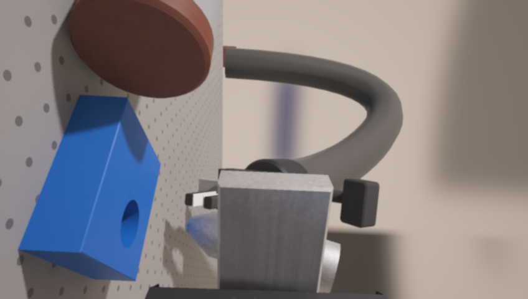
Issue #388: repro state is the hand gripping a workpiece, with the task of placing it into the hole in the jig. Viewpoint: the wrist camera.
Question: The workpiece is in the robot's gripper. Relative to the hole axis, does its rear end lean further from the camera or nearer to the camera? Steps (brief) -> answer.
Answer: If it were straight, the workpiece would be seen about 79° from end-on
It's seen about 72° from end-on
Its rear end leans 79 - 72 = 7° nearer to the camera, so its tip points further from the camera
Final answer: nearer

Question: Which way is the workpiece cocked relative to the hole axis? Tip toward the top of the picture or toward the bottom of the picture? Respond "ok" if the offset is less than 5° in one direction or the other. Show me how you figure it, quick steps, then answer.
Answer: Tip at [190, 223]
50 mm back along its center line: [302, 259]
If it were straight, that would be at [305, 229]
The difference has a component of 29.7 px toward the bottom of the picture
At about 2.46 px/mm, that's 29.7 / 2.46 = 12.1 mm
Its rear end leans asin(12.1 / 50) = 14° that way, so its tip points toward the top of the picture
Final answer: up

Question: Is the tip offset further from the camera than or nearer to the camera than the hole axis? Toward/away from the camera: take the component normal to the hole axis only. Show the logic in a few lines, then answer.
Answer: Tip at [190, 223], hole at [130, 223]
Gap along the axis ≈ 29.2 mm
Pushed straight in, it lands at [123, 220]
Its miss has a component of 7.9 px nearer to the camera
Scale that way ≈ 0.84 px/mm
Offset = 7.9 / 0.84 = 9.4 mm
Final answer: nearer
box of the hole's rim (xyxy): [120, 199, 139, 248]
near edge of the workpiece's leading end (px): [187, 223]
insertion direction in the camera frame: [-1.00, -0.05, -0.01]
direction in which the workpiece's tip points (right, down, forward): [-0.95, -0.25, 0.18]
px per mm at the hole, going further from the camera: 0.8
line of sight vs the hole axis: 70°
